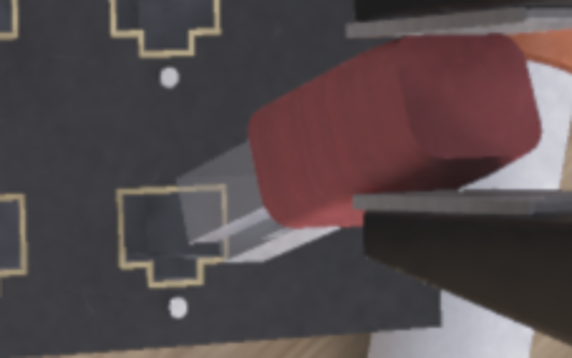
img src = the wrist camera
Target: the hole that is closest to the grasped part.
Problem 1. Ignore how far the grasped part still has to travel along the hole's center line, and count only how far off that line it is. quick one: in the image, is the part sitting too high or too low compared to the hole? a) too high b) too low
a

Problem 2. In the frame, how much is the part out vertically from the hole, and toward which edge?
2 mm, toward the top edge

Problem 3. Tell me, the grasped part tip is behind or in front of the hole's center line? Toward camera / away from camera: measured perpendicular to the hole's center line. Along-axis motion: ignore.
In front

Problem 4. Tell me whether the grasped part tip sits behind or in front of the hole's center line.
In front

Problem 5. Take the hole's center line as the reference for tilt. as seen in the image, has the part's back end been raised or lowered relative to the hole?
it's been raised.

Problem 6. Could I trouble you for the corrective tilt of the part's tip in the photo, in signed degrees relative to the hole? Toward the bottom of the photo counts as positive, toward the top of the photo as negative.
-16°

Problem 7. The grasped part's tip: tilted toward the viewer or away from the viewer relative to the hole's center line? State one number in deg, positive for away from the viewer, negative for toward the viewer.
+2
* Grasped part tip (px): (231, 208)
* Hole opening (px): (173, 226)
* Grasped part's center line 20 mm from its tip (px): (348, 151)
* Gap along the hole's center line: 12 mm
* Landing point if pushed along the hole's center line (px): (165, 206)
